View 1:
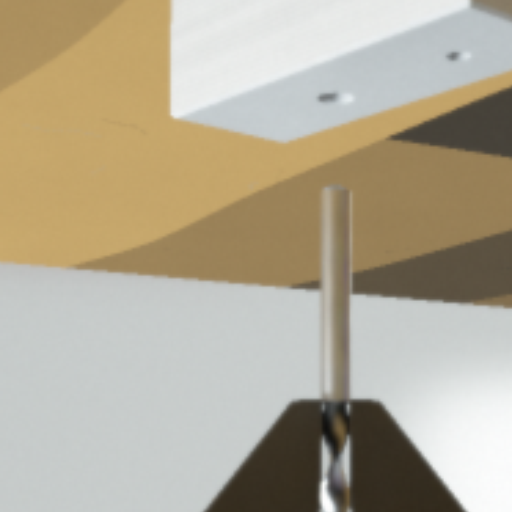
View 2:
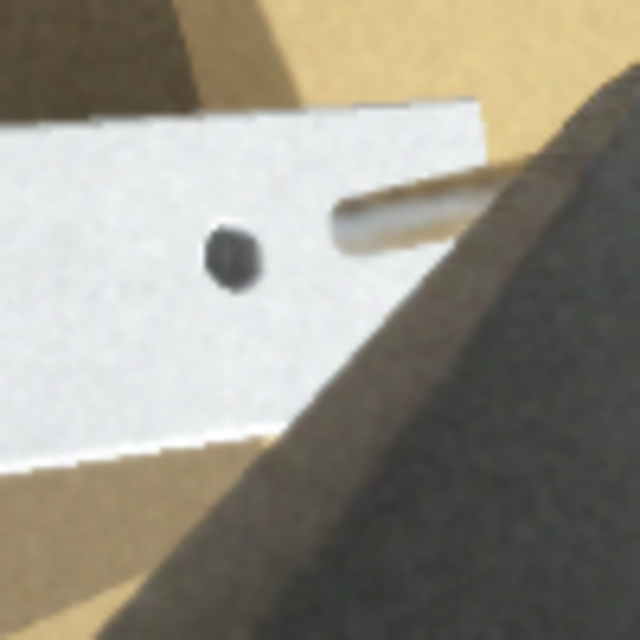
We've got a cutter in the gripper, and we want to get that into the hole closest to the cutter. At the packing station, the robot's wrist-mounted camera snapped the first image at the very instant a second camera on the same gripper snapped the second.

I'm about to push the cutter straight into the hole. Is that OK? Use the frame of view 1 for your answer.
Yes. It's lined up and straight, so push it straight in.
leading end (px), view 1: [335, 188]
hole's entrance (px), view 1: [335, 98]
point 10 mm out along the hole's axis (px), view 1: [335, 194]
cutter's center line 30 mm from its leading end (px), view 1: [335, 480]
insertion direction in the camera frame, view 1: [0.00, -1.00, 0.04]
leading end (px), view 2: [350, 229]
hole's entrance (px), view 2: [234, 255]
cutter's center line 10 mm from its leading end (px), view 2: [486, 198]
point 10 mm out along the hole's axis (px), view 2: [358, 227]
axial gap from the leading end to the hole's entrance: 9.4 mm
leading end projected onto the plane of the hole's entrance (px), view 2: [234, 255]
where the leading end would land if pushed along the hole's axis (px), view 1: [335, 98]
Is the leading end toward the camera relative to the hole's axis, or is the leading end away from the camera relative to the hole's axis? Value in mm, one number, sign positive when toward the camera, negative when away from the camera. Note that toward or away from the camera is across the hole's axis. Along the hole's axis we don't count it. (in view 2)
0.0
